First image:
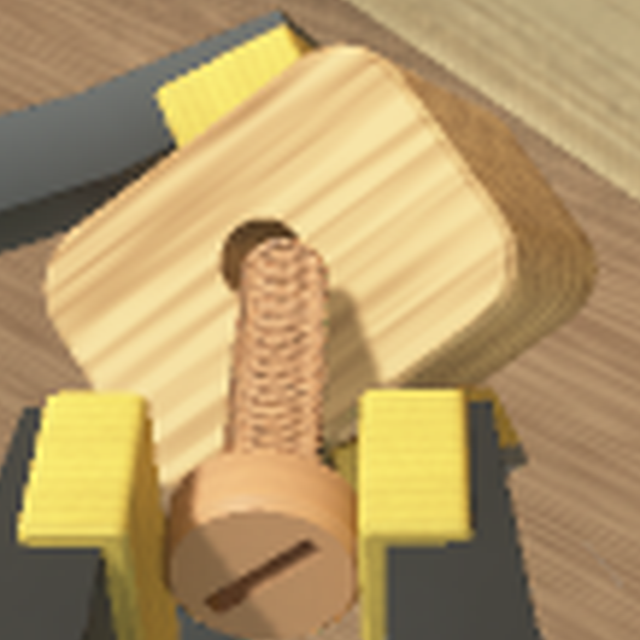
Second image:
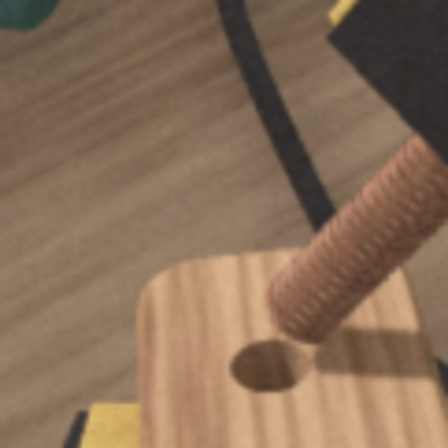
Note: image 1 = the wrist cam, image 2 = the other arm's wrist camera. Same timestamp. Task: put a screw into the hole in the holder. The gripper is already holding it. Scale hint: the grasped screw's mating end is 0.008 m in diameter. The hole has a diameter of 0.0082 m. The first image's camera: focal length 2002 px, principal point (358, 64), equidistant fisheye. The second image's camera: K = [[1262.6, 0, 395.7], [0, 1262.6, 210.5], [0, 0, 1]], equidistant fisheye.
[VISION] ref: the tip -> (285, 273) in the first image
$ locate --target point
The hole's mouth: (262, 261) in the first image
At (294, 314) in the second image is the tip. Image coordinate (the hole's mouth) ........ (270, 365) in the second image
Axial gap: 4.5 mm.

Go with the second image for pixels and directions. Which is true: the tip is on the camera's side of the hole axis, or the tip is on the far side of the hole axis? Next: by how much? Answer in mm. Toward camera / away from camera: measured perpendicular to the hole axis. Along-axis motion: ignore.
Far side, 2.3 mm
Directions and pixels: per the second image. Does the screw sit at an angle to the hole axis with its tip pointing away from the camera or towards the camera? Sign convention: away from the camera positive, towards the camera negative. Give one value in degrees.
12.4
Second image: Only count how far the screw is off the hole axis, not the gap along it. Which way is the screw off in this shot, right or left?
It's off to the right.
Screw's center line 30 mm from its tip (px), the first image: (268, 497)
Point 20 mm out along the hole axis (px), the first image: (193, 256)
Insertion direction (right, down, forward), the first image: [0.24, 0.11, 0.96]
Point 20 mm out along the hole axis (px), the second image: (254, 200)
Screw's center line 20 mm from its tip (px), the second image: (416, 192)
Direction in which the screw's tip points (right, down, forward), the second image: [-0.60, 0.60, 0.53]
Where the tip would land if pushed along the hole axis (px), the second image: (297, 348)
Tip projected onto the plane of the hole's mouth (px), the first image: (299, 274)
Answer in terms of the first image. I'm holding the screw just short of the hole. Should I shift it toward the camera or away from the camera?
I should shift it away from the camera.
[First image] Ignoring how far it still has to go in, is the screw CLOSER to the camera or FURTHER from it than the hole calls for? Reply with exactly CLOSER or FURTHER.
CLOSER
